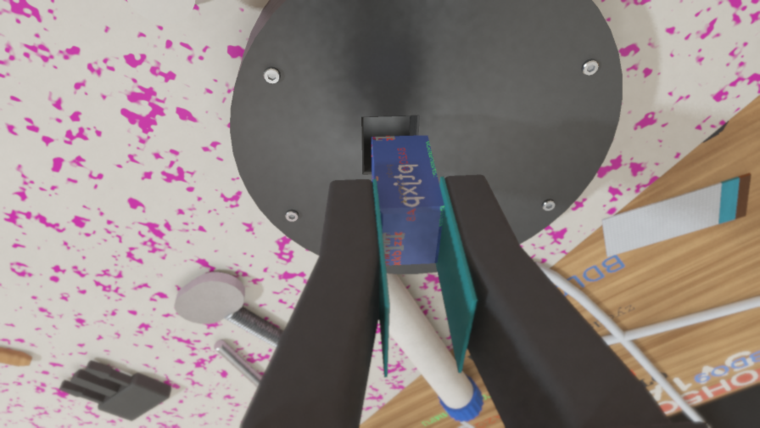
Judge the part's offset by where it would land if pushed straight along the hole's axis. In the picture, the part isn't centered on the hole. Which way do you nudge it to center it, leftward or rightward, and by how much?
Leftward, 1.5 mm

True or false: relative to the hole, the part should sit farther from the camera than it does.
True
